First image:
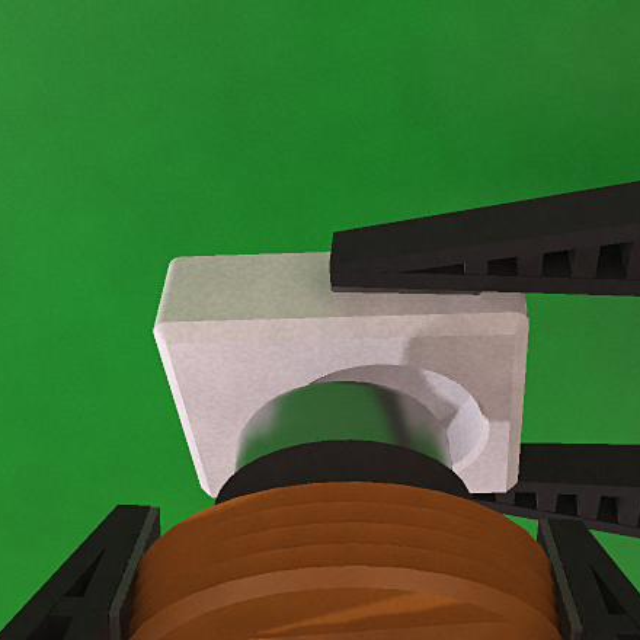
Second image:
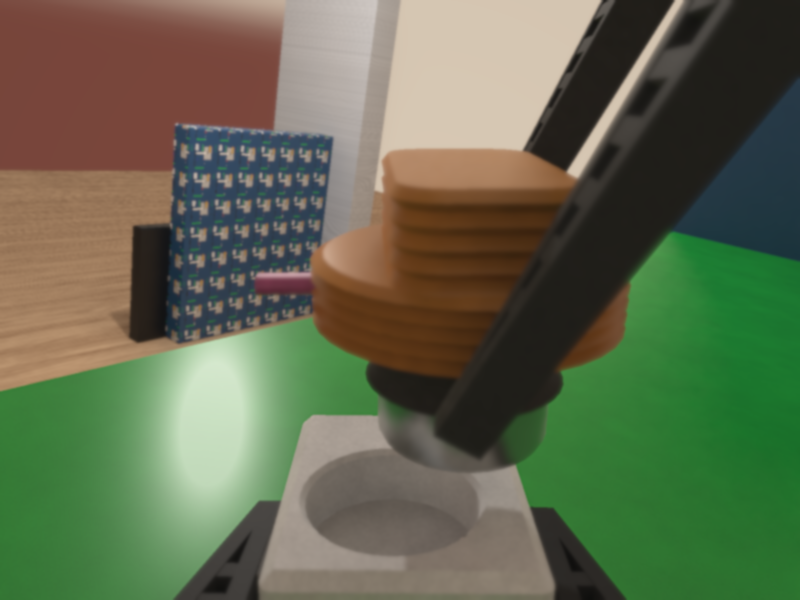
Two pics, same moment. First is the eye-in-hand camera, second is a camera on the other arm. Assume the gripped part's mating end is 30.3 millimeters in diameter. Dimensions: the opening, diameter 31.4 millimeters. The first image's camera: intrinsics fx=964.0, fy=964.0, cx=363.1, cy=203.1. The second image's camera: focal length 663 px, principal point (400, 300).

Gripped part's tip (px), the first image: (343, 444)
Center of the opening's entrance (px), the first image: (384, 431)
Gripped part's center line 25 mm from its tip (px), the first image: (344, 615)
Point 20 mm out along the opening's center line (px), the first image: (384, 547)
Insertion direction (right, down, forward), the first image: [0.02, -0.66, 0.76]
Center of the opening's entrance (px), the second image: (392, 495)
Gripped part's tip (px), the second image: (460, 427)
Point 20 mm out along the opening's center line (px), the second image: (394, 393)
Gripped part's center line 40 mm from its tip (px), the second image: (469, 211)
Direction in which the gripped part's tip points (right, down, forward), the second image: [-0.01, 0.94, 0.33]
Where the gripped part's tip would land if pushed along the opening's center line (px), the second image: (458, 479)
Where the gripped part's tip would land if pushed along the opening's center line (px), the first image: (345, 383)
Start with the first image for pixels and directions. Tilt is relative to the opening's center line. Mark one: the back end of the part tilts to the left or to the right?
right
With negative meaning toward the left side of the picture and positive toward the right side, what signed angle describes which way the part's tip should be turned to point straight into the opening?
+2°
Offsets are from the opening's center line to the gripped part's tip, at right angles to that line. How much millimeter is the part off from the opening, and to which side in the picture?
6 mm to the left
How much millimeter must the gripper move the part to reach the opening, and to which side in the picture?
6 mm to the right
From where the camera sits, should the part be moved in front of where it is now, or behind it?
behind
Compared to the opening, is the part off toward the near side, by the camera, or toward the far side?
Toward the near side, 12 mm.
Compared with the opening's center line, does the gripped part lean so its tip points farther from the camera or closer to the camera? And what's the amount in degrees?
0°
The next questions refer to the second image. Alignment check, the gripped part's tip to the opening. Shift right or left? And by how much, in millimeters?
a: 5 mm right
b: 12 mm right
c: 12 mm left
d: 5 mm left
c
